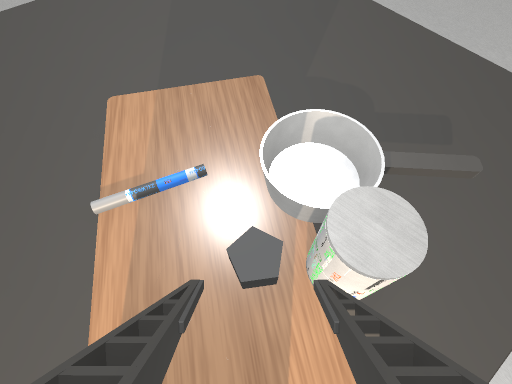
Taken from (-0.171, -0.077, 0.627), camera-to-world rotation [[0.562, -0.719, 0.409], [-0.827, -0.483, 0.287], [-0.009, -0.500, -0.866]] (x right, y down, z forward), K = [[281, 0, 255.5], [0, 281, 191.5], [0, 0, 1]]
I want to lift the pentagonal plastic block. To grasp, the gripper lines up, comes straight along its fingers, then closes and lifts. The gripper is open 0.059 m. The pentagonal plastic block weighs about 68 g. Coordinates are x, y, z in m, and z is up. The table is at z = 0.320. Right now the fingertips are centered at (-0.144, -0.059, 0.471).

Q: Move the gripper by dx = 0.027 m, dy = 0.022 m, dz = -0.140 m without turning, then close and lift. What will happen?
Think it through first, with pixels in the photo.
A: Open fingertips: (227, 278) and (284, 278)
Their height above the table: 0.011 m
Way in: clear.
The fingers overlap it by 0.017 m from their tips.
Width at the pads: 0.040 m
Once gripped, the pads press on it about 20° from head-on.
Weight: about 68 g
Center of mass: (256, 259)
The pads can hold that.
Answer: It's held firmly, and lifts cleanly.

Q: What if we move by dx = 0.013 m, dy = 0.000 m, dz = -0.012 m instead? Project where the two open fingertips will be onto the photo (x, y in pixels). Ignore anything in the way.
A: (221, 270) and (320, 270)

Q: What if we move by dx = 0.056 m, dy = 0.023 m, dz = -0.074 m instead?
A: (238, 232) and (306, 232)

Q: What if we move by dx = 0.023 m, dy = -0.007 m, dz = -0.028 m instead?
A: (242, 269) and (332, 269)

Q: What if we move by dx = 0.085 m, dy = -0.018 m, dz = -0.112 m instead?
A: (291, 246) and (351, 245)
